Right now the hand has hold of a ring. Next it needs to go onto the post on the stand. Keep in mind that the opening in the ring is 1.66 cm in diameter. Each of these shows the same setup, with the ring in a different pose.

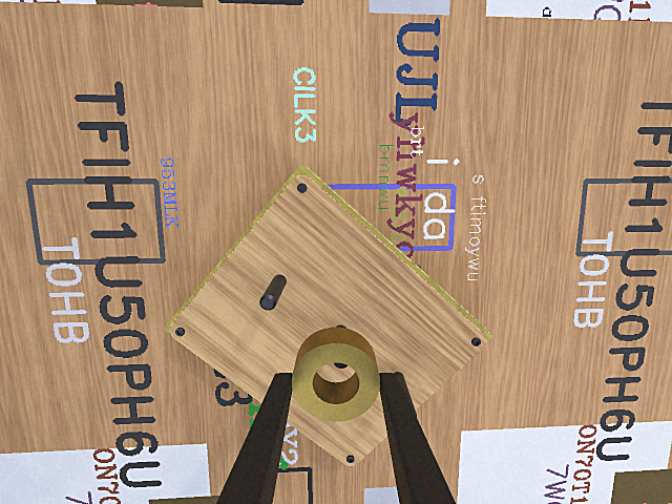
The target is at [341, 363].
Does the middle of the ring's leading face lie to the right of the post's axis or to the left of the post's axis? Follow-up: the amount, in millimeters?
2.2 mm left
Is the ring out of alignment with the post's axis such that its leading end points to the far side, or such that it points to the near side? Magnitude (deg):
0.0°
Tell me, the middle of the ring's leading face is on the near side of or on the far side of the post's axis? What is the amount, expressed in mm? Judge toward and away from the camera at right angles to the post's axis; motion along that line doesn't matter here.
0.1 mm to the far side

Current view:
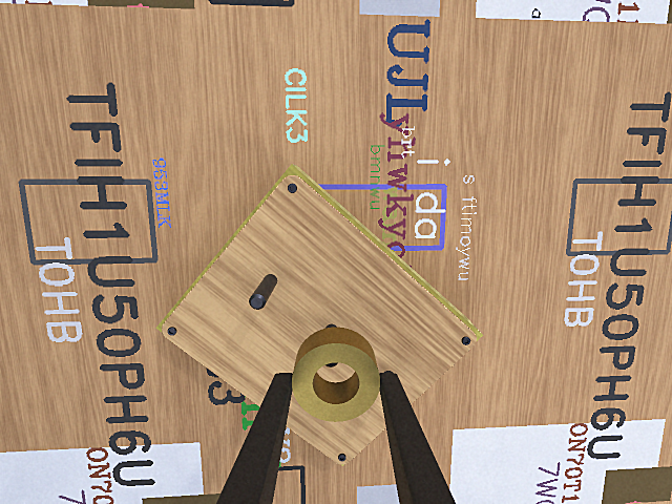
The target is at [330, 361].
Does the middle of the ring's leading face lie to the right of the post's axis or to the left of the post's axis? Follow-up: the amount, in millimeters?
2.0 mm right
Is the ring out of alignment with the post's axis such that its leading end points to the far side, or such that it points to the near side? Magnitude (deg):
0.0°
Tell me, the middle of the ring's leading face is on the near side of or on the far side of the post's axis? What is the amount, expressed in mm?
0.0 mm

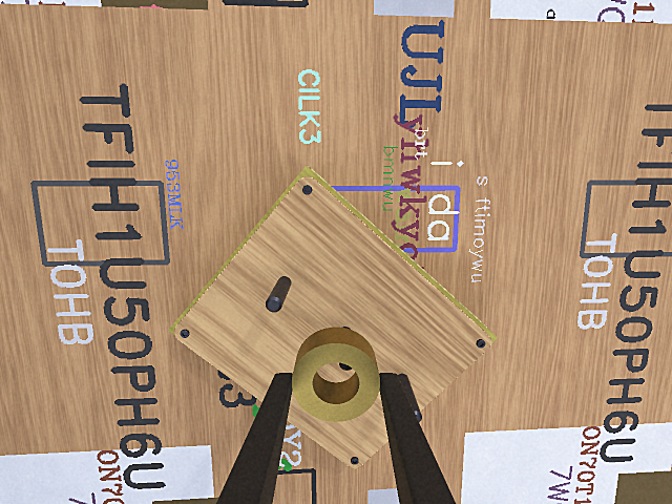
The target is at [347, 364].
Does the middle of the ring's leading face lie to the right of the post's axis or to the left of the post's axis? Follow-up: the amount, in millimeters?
4.3 mm left
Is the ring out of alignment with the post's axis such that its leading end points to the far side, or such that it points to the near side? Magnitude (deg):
0.0°
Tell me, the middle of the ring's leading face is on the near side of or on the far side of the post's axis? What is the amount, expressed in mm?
0.8 mm to the near side

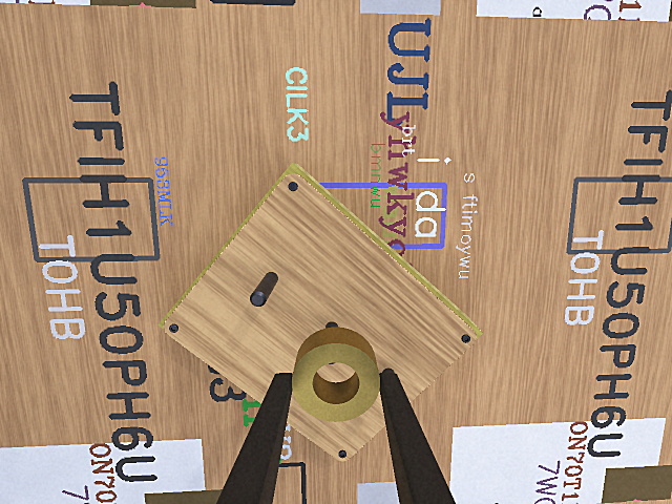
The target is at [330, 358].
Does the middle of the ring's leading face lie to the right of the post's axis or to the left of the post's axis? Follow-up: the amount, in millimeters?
2.1 mm right
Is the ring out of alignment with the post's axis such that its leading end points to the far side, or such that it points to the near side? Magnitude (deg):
0.2° to the far side
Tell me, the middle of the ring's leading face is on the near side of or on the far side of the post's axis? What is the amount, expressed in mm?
0.5 mm to the far side

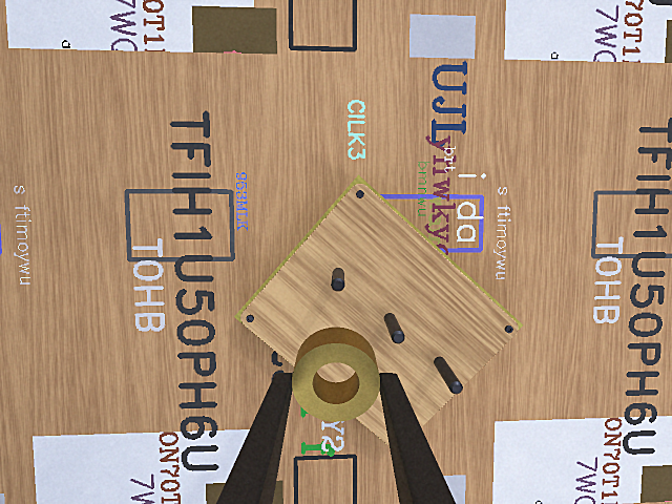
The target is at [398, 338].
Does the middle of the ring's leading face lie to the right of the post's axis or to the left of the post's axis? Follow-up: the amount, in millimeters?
27.9 mm left
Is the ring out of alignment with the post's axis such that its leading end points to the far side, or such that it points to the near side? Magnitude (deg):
5.4° to the near side

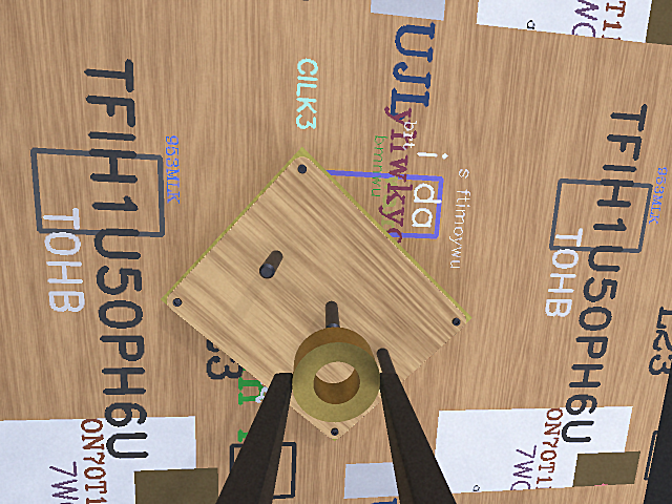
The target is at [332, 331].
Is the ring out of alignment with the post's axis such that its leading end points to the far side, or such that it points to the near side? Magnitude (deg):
0.7° to the far side
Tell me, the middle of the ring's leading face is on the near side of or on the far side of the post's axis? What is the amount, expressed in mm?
8.1 mm to the far side

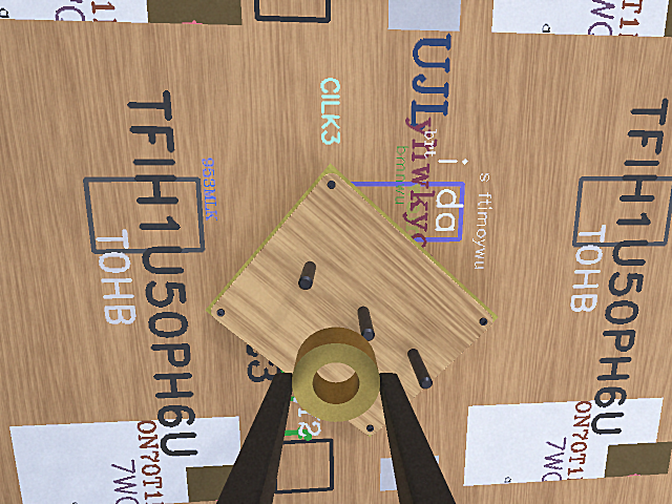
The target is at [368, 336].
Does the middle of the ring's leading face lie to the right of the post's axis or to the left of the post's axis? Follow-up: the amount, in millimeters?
14.5 mm left
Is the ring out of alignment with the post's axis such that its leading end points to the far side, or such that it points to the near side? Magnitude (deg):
0.0°
